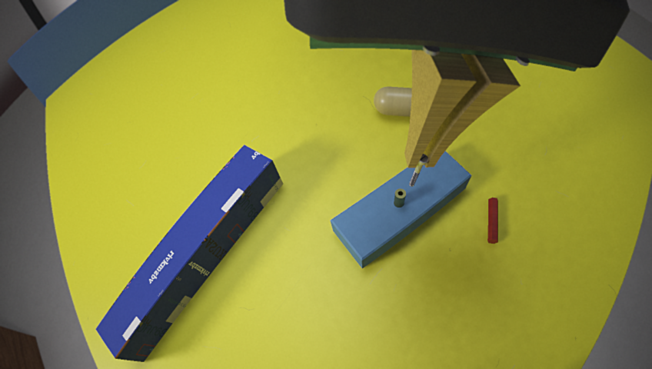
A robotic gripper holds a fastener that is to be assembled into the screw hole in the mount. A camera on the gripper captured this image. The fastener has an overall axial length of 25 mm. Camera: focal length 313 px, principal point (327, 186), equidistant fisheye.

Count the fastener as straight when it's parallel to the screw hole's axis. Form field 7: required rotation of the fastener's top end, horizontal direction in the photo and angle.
Left, 6.9°
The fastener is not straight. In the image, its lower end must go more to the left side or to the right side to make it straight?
right
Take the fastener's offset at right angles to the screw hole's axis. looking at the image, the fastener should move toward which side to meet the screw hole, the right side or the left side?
the left side
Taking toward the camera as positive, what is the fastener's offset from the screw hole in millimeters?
6.3 mm
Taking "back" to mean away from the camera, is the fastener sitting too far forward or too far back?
too far forward
